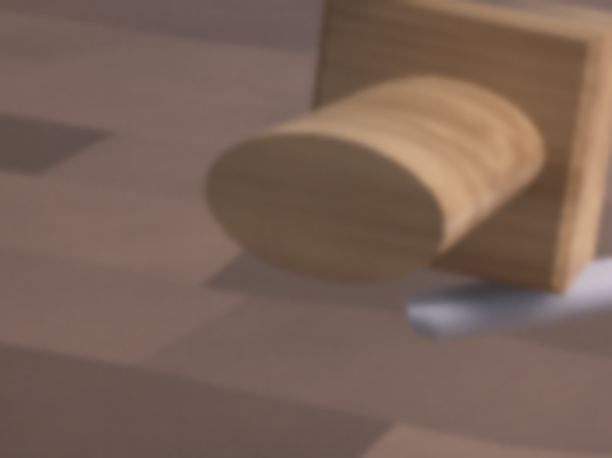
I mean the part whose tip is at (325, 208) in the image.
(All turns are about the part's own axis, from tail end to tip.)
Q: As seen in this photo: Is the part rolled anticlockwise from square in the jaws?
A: no
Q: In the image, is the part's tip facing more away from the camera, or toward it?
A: toward
